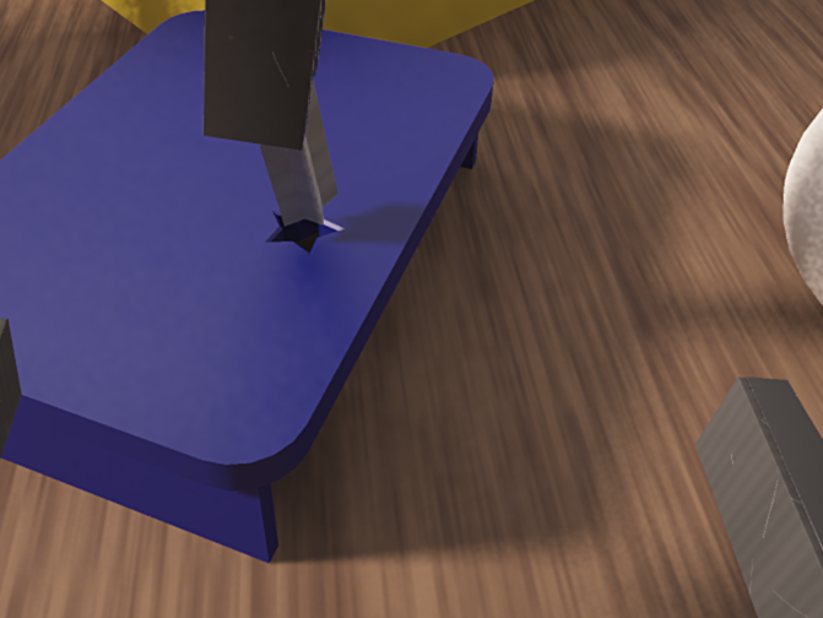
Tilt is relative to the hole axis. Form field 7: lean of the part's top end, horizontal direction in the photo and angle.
Left, 7°
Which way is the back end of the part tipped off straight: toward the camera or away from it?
The back end is tipped toward the camera.
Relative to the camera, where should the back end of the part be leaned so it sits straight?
Away from the camera
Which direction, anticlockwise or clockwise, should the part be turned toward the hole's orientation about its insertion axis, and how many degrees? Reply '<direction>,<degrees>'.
clockwise,19
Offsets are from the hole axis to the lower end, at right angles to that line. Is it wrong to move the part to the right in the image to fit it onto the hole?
Yes
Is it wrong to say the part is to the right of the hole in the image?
No
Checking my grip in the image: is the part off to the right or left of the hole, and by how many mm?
Right, 0.9 mm
